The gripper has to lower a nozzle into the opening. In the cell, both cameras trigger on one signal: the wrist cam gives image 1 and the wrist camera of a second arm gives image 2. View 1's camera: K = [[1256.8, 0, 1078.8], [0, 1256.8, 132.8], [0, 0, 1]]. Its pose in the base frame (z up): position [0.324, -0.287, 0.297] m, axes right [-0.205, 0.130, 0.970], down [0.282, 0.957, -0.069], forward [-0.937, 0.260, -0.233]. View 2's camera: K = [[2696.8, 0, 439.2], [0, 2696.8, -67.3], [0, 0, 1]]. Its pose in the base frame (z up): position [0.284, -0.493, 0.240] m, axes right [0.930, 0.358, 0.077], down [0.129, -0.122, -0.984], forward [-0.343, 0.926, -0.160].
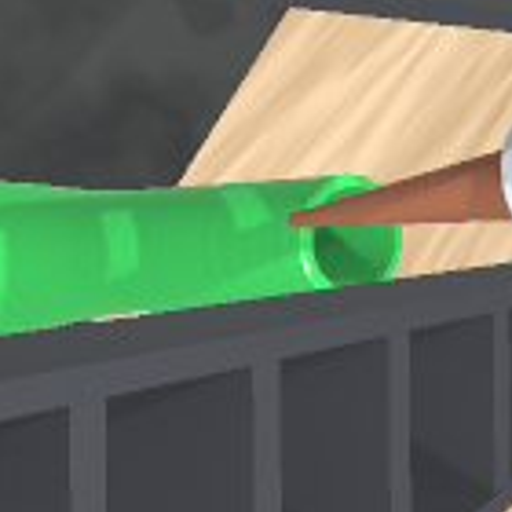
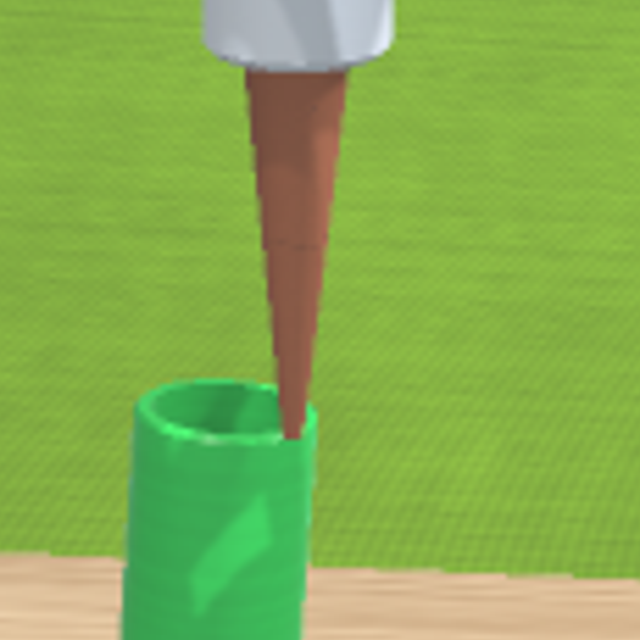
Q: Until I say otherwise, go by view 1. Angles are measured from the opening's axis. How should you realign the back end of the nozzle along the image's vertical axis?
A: Tilt it down
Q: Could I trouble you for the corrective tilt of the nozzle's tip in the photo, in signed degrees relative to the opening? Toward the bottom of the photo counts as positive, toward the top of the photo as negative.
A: -5°
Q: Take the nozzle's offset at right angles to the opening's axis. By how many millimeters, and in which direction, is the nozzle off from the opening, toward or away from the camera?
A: 12.6 mm toward the camera
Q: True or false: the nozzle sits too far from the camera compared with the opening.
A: False
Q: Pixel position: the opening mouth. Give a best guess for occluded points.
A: (355, 238)
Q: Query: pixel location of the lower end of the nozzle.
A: (293, 220)
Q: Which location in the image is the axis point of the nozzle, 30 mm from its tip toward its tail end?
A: (468, 191)
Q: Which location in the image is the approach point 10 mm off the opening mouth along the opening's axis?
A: (409, 235)
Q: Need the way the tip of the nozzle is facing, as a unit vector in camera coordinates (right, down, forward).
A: [-0.96, 0.15, 0.22]
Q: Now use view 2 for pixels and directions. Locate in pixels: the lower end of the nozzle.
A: (293, 435)
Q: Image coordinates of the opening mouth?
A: (226, 408)
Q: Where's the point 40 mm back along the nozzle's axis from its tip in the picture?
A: (296, 69)
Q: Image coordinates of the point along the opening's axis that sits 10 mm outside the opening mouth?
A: (232, 320)
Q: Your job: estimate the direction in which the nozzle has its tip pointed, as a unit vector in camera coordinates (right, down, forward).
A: [-0.02, 0.97, 0.22]
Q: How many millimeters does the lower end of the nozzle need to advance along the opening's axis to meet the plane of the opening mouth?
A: 1.3 mm
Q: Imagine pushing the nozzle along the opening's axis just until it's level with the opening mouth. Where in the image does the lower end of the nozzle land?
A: (292, 446)
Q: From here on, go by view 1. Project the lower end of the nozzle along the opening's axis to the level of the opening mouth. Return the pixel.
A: (285, 221)
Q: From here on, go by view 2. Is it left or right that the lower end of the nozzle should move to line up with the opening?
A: Left
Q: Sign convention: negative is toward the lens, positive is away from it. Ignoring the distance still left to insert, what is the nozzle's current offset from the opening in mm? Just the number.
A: -10.8
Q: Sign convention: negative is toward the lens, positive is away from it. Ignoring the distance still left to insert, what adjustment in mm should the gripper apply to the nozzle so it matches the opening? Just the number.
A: 10.8
